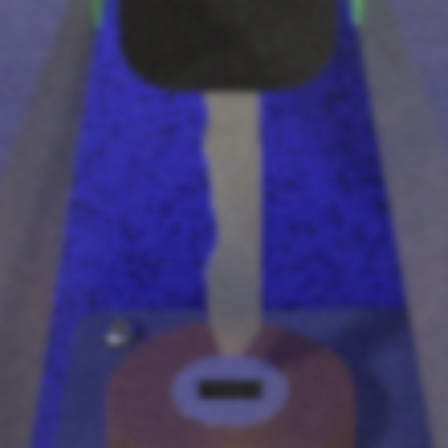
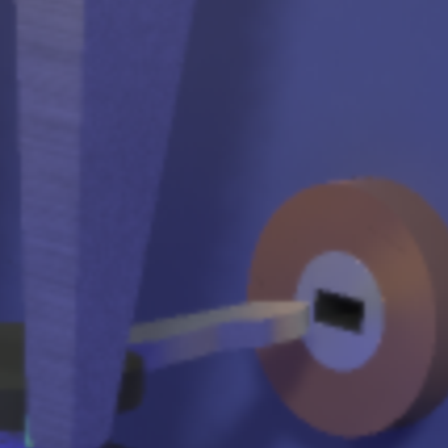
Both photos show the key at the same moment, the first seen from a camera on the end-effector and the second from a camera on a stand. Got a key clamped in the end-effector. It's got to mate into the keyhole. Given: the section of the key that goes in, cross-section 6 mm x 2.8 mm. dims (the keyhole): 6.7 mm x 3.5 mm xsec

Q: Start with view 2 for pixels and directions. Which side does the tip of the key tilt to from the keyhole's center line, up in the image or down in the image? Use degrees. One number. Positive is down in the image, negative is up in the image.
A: 0
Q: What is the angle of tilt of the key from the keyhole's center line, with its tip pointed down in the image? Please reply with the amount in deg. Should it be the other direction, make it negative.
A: 0
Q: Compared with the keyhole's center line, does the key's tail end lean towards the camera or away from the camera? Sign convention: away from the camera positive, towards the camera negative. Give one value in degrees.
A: 0
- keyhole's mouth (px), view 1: (230, 389)
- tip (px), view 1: (231, 346)
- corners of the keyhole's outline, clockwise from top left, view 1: (198, 380), (261, 379), (262, 399), (197, 400)
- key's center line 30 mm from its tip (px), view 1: (228, 76)
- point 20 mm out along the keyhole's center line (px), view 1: (228, 215)
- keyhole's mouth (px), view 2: (339, 311)
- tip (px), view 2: (302, 316)
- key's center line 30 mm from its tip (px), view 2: (85, 360)
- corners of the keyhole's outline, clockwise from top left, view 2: (316, 287), (365, 301), (362, 334), (313, 321)
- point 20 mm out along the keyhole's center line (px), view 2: (199, 339)
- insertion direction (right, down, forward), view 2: [0.76, -0.23, 0.61]
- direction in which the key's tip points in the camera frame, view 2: [0.75, -0.23, 0.62]
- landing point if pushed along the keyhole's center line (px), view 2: (337, 309)
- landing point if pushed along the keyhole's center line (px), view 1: (232, 390)
